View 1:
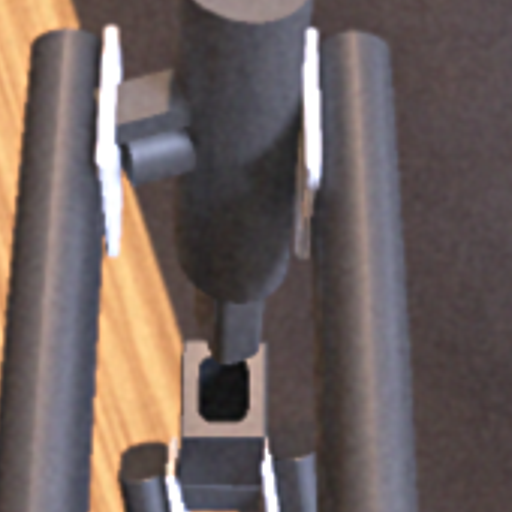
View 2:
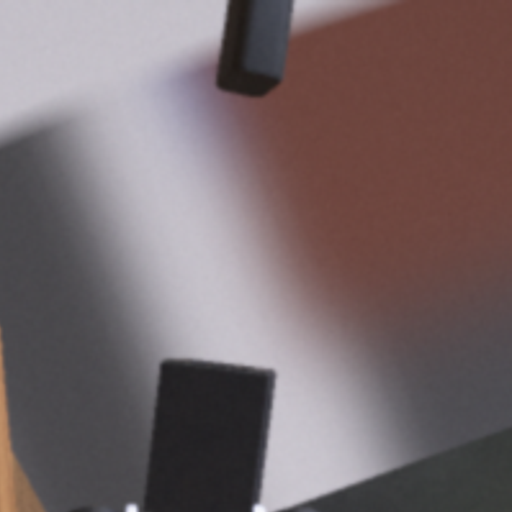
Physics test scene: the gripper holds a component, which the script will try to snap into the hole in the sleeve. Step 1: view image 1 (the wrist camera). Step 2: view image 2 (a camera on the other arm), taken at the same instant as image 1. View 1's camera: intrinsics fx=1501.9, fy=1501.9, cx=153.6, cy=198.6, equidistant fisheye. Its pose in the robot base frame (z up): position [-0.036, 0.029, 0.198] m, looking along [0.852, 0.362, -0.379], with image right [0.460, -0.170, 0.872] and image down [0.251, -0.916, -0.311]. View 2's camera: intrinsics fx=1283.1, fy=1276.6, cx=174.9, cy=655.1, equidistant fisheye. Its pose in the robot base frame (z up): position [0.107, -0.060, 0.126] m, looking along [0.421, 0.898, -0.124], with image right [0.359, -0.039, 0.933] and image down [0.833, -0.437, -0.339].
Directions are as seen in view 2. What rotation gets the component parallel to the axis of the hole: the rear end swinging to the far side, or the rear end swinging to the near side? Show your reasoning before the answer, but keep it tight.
If it were straight, the component would be seen about 101° from end-on
It's seen about 108° from end-on
Its rear end leans 108 - 101 = 7° to the far side, so its leading end points to the near side
=> near side
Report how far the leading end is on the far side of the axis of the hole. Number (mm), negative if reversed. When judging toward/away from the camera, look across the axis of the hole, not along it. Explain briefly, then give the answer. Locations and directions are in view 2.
View 2: leading end at (248, 84), hole at (221, 364)
View 1: leading end at (226, 332), hole at (223, 389)
Let g be the gap along the axis, d the offset away from view 2's camera, and s the offset to the right in view 2
s ≈ -0.8 mm
In view 2 it looks 29.5 mm out along the axis: 1.0 g + 0.03 d = 29.5
In view 1 it looks 6.3 mm out along the axis: 0.42 g + 0.9 d + 0.12 s = 6.3
Solving: g = 29.7 mm, d = -6.8 mm
=> -6.8
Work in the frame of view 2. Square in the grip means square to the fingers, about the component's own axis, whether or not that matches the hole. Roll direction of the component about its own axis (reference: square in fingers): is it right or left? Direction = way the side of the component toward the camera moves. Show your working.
Across its leading end, its midline runs from (223, 78) to (272, 89)
Square in the fingers, that would run from (222, 81) to (273, 87)
So it's rolled about 21° right
=> right
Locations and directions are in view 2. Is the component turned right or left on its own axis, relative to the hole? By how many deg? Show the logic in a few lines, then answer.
Across its leading end, its midline runs from (223, 78) to (272, 89)
Matched to the hole, that would run from (222, 81) to (273, 87)
So it's rolled about 21° right
=> 21 degrees right
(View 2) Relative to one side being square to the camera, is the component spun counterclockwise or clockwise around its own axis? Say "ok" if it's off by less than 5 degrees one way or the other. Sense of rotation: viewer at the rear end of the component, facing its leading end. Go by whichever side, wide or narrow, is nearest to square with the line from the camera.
counterclockwise
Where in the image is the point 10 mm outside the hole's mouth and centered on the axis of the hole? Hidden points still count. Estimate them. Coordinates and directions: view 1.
(225, 355)
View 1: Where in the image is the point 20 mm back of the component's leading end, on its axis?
(231, 219)
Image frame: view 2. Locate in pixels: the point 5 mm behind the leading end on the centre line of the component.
(254, 40)
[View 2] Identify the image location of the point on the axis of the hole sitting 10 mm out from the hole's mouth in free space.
(232, 273)
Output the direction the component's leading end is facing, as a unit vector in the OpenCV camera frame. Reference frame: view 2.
[-0.14, 0.98, 0.13]
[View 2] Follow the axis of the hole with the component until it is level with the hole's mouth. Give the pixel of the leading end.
(213, 365)
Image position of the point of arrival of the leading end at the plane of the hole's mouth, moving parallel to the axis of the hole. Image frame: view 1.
(222, 437)
